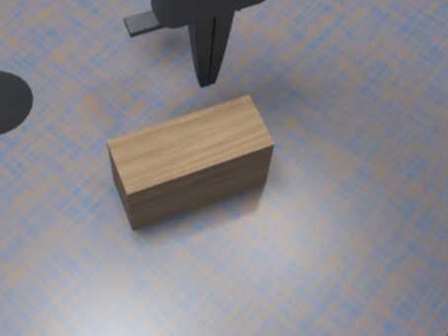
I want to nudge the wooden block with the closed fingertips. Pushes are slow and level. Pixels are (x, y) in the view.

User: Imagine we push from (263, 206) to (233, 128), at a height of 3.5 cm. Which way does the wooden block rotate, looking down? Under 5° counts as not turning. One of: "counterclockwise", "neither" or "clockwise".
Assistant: counterclockwise
